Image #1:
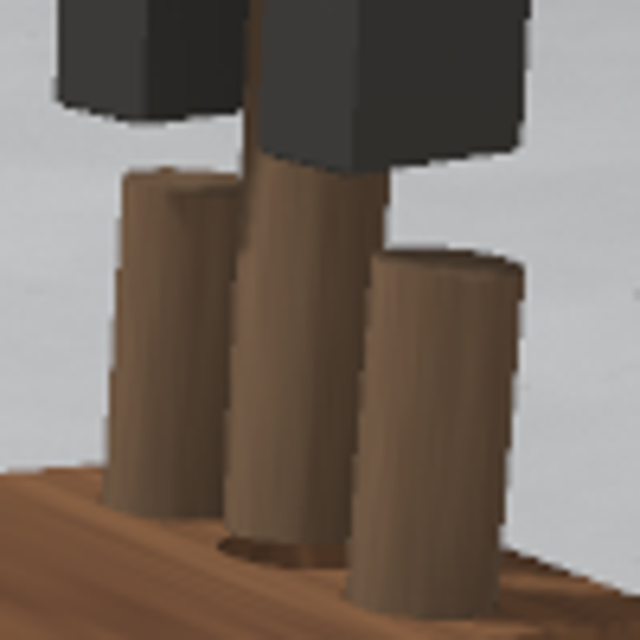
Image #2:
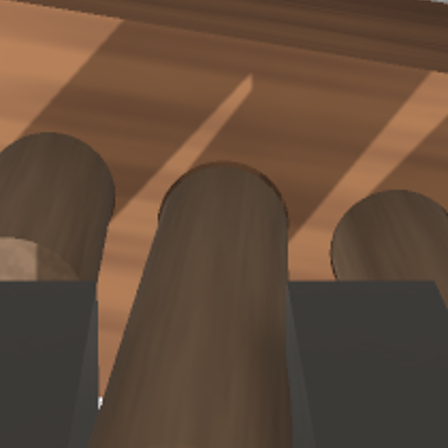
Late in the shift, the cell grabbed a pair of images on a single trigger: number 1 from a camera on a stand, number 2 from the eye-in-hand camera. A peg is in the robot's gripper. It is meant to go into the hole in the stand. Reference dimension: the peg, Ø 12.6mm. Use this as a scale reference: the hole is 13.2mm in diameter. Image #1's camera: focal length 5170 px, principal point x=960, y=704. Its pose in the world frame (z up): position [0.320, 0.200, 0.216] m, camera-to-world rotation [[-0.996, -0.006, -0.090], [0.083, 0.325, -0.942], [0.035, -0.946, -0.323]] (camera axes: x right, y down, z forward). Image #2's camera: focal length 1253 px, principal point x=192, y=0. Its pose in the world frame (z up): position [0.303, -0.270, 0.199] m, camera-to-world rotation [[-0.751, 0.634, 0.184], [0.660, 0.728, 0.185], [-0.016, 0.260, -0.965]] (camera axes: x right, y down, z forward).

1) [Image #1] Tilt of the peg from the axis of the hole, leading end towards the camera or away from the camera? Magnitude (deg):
Towards, 4°
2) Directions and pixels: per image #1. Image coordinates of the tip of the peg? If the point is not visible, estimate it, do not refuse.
x=297, y=531
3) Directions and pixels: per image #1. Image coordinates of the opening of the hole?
x=294, y=550
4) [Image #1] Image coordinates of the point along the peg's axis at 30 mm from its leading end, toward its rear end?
x=315, y=183
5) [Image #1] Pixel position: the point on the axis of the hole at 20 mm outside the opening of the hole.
x=311, y=323
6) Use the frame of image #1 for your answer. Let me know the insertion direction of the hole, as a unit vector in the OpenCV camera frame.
[-0.11, 0.96, 0.26]
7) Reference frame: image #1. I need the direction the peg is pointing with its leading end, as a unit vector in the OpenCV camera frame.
[-0.07, 0.98, 0.18]
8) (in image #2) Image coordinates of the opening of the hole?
x=223, y=224
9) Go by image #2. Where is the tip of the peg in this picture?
x=223, y=228
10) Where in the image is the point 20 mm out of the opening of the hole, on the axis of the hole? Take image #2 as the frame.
x=229, y=305
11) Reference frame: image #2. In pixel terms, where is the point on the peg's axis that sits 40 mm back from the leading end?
x=197, y=409
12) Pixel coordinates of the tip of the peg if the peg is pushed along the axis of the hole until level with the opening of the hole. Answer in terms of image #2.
x=223, y=223
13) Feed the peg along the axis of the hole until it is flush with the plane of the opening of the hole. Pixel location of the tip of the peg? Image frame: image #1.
x=295, y=550
